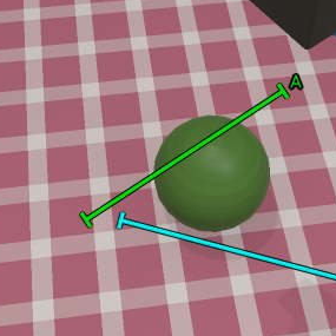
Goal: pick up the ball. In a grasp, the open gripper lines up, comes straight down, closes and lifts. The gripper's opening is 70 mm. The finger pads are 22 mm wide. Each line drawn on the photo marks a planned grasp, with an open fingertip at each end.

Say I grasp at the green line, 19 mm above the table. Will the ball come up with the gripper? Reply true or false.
true
